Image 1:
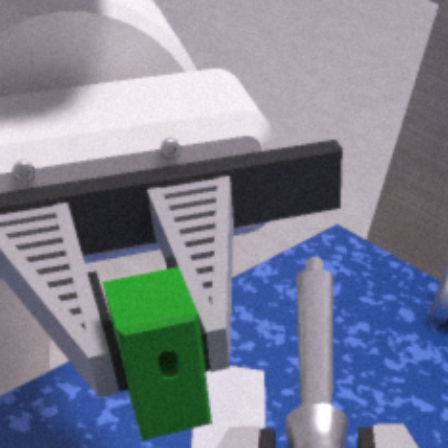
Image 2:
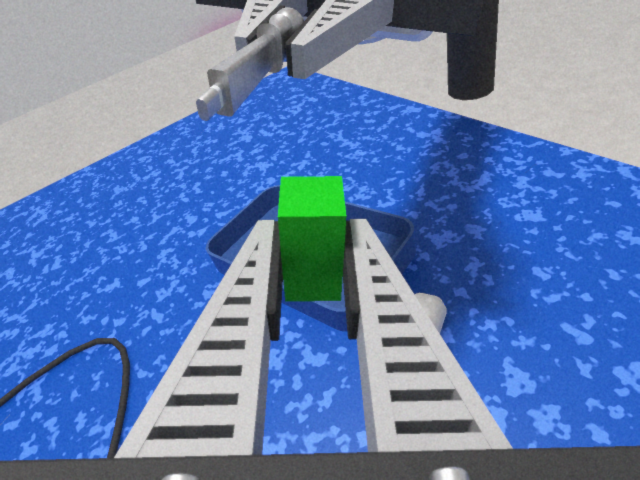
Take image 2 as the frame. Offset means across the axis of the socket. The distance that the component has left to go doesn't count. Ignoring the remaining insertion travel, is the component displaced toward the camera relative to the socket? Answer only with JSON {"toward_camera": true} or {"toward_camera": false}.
{"toward_camera": true}

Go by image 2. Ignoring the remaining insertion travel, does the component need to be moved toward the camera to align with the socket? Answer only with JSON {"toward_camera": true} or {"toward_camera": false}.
{"toward_camera": false}

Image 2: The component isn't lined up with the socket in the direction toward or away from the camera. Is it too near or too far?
Too near

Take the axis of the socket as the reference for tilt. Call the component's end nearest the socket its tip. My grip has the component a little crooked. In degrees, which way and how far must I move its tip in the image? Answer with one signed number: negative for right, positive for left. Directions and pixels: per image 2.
-19°

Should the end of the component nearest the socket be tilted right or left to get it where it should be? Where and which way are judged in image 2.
right

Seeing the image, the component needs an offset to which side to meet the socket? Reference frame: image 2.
The right

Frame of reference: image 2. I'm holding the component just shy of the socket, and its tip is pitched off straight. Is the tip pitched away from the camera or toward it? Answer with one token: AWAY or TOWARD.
AWAY

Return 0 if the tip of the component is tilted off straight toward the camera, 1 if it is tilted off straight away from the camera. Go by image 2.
1

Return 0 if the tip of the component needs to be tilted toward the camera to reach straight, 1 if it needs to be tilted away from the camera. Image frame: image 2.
0
